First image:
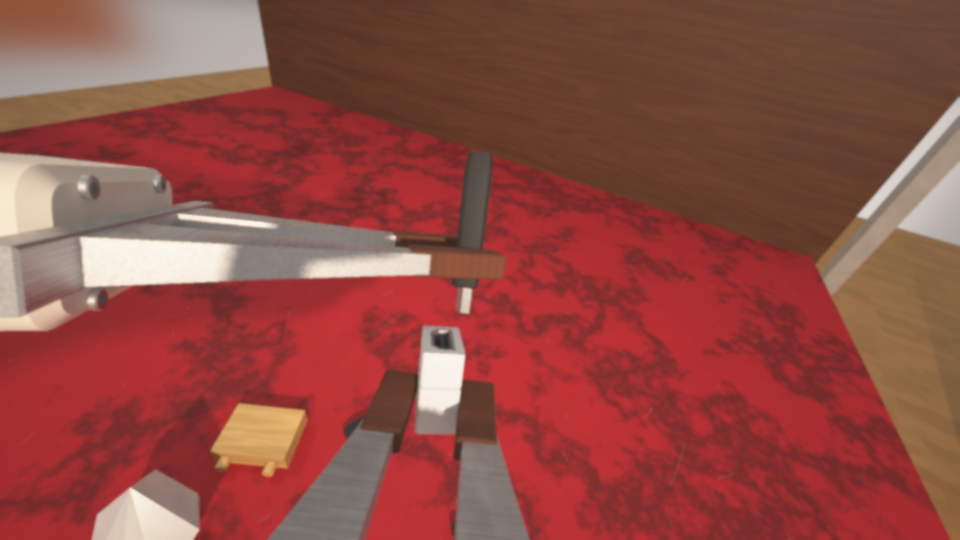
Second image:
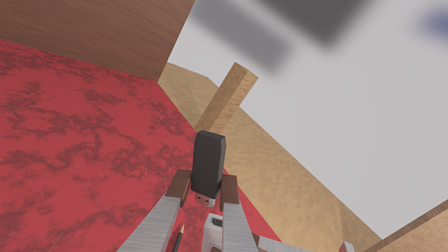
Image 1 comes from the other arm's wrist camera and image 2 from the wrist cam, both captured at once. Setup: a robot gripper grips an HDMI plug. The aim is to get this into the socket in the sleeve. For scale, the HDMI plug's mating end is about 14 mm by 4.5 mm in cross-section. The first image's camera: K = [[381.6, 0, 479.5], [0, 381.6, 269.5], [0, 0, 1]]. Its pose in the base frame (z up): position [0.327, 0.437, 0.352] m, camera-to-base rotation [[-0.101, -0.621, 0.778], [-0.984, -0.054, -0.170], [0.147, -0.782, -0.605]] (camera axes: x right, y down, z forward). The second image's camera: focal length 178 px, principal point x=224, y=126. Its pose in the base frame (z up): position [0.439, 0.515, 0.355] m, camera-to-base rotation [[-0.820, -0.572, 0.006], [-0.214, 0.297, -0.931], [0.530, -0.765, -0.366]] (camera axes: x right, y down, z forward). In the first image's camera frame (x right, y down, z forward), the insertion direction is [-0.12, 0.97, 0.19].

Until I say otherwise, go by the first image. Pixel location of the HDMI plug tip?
x=463, y=307

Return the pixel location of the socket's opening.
x=442, y=339

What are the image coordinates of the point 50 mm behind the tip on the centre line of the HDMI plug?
x=481, y=155

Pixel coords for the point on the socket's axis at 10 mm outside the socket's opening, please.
x=445, y=307

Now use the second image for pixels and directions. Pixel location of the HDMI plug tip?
x=203, y=202

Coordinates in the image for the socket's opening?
x=222, y=223

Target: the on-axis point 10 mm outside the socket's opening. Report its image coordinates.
x=224, y=211

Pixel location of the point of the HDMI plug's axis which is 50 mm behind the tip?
x=211, y=134

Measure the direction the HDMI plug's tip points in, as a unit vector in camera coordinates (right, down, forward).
[-0.12, 0.95, 0.29]

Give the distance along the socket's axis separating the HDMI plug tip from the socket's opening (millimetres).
5.7 mm

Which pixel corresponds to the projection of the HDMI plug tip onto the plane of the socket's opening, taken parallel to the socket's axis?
x=203, y=209

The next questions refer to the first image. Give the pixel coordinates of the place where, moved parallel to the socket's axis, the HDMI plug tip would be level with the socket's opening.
x=461, y=322

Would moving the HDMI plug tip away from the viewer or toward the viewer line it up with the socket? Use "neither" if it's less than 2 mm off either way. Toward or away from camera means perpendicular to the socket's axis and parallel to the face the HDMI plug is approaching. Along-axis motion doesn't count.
toward

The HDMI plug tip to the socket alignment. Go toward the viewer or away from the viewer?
toward

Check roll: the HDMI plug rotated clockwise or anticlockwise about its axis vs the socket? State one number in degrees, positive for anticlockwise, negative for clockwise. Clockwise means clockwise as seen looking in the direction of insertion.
-10
